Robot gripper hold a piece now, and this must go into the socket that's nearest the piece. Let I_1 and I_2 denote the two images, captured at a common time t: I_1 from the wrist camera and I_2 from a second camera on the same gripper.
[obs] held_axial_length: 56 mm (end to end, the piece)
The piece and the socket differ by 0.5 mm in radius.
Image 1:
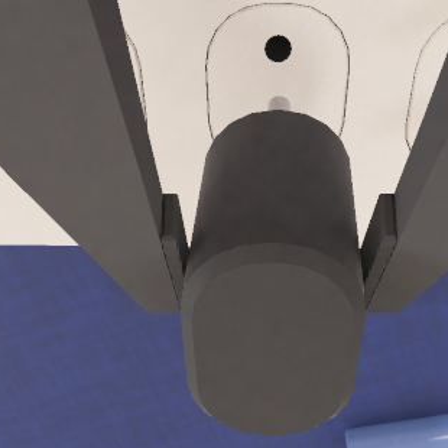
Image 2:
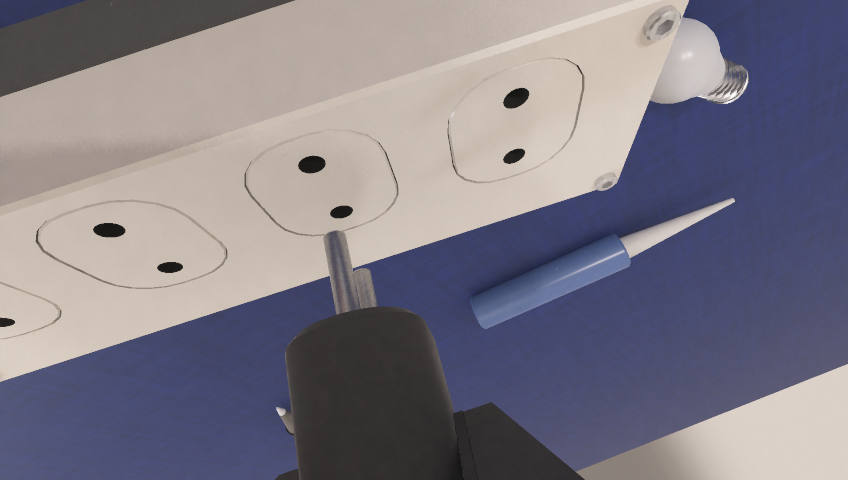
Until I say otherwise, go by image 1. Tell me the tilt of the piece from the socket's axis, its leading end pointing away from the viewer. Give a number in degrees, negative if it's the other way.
0
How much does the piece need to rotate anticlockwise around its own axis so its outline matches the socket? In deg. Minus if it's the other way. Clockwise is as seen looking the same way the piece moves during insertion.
0
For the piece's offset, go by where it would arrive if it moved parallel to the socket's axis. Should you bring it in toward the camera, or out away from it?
In toward the camera
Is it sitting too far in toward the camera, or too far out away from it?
Too far out away from it
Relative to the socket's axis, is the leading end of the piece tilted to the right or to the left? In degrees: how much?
right, 1°
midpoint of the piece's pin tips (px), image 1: (277, 151)
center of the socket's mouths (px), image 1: (276, 95)
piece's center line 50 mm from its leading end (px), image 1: (272, 328)
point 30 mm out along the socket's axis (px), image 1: (277, 173)
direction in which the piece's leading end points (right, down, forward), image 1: [0.04, -0.71, 0.70]
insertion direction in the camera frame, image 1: [0.02, -0.71, 0.70]
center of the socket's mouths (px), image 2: (328, 190)
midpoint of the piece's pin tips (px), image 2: (348, 254)
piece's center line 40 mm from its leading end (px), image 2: (389, 458)
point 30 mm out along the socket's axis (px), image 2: (356, 320)
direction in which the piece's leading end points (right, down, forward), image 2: [-0.25, -0.86, 0.46]
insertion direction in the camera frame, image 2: [-0.27, -0.85, 0.46]
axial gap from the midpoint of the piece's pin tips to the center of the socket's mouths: 13.6 mm
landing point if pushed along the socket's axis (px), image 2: (336, 202)
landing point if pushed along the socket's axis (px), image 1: (277, 118)
